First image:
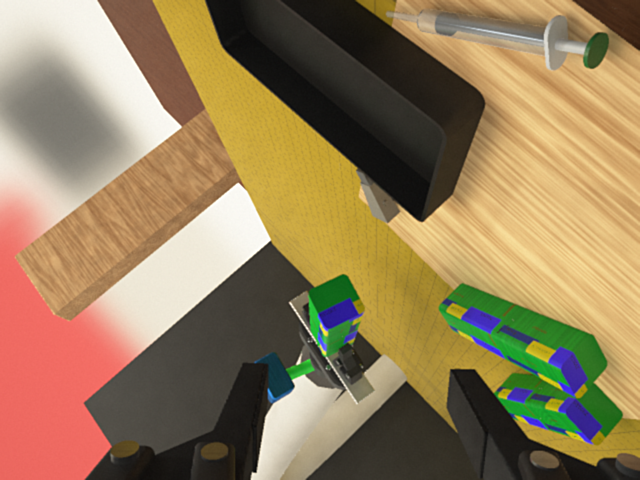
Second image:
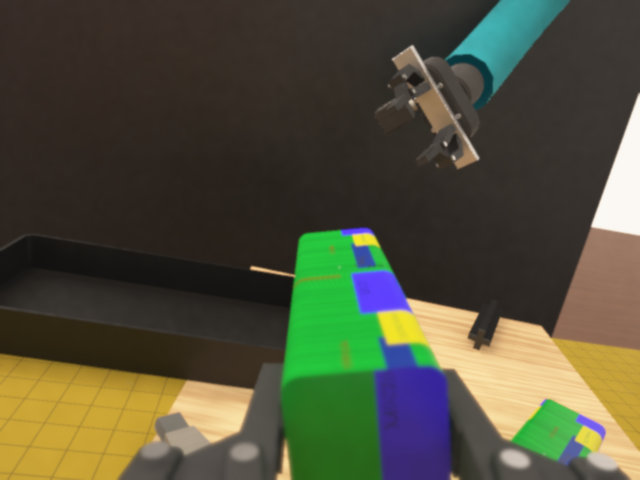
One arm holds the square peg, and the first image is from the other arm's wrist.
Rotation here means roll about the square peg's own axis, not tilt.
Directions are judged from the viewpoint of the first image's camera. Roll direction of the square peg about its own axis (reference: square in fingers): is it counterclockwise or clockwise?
clockwise
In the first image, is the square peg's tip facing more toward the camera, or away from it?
toward
